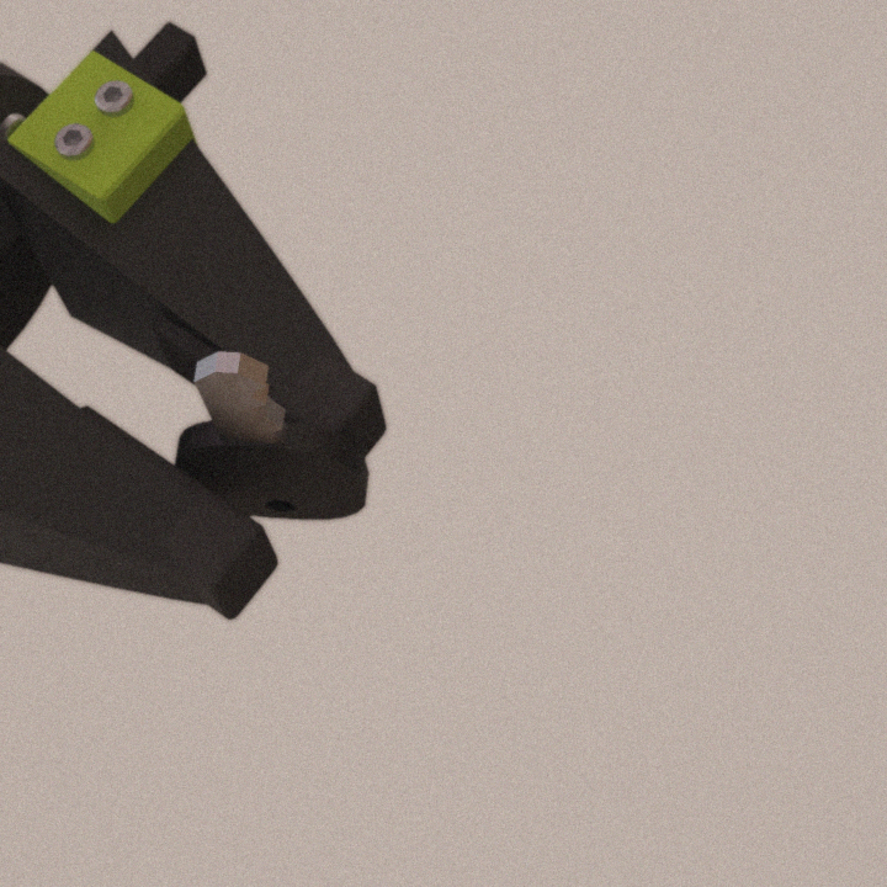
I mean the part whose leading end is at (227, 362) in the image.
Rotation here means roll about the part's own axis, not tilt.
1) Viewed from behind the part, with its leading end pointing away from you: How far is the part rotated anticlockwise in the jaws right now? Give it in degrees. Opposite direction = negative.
-31
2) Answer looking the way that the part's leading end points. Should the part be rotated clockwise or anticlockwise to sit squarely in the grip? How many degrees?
31 degrees anticlockwise
